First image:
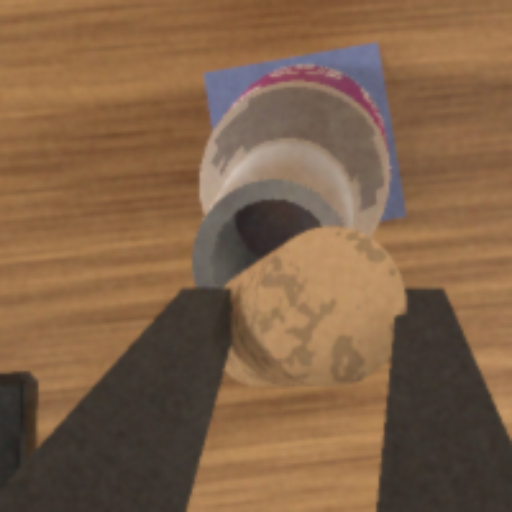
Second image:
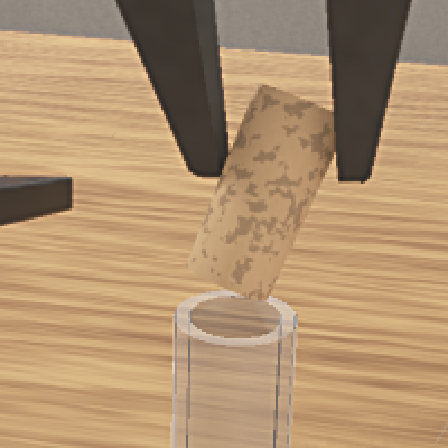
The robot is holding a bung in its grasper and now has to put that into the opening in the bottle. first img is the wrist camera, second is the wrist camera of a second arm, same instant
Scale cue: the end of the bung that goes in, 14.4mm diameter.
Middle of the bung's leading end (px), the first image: (264, 326)
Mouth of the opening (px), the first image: (271, 259)
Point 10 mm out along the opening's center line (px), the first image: (266, 278)
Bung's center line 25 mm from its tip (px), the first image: (321, 308)
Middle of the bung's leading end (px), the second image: (226, 281)
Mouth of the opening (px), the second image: (235, 316)
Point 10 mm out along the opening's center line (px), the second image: (238, 258)
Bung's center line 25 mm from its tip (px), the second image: (291, 130)
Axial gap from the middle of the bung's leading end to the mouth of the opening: 8.4 mm
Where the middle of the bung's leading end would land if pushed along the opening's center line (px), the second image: (225, 332)
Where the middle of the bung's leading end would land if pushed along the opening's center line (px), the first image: (269, 307)
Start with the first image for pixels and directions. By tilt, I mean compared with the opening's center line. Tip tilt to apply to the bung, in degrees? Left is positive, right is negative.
-17°
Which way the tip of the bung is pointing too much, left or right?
It points too much to the left.
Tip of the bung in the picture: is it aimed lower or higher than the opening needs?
lower
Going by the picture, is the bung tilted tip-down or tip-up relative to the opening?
tip-down
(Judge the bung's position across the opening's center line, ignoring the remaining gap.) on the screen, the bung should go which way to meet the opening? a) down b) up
b
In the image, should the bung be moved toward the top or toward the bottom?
Top
